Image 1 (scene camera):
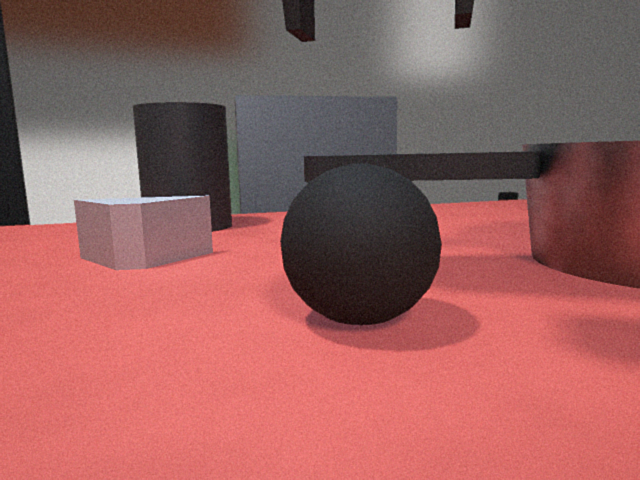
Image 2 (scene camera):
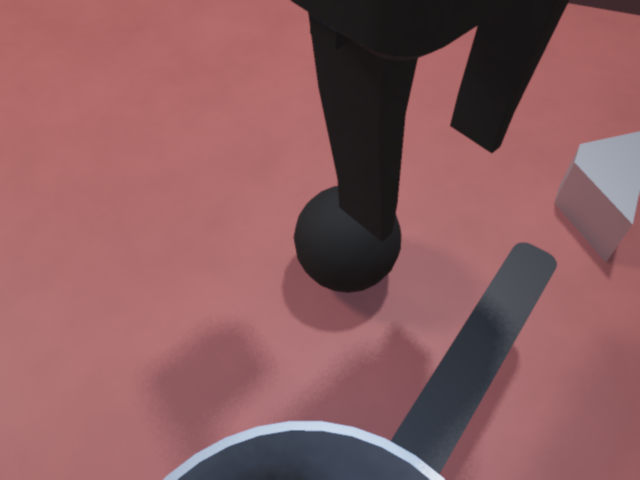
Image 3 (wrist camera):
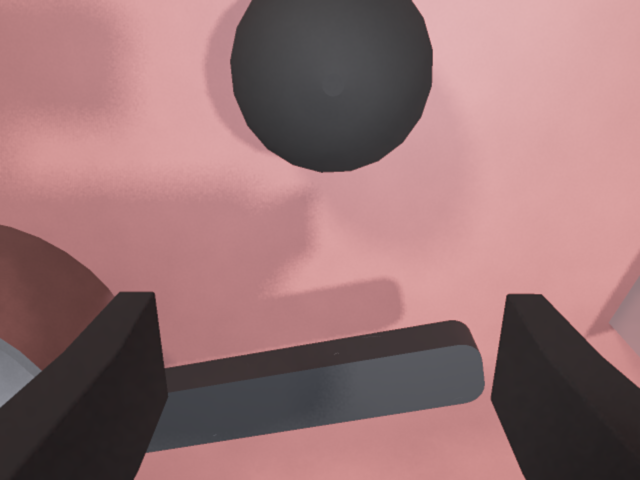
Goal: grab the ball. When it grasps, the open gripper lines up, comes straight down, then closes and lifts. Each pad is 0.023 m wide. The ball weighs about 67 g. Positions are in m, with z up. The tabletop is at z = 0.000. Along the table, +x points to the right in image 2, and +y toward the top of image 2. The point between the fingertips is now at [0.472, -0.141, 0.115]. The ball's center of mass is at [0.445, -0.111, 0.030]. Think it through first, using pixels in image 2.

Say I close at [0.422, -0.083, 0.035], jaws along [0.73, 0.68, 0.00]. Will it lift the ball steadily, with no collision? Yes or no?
Open fingertips: [265, 223] and [344, 167]
Their height above the table: 0.035 m
Way in: clear.
The fingers overlap it by 0.012 m from their tips.
They meet a corner or a slope.
That's too steep for friction to hold.
Answer: No
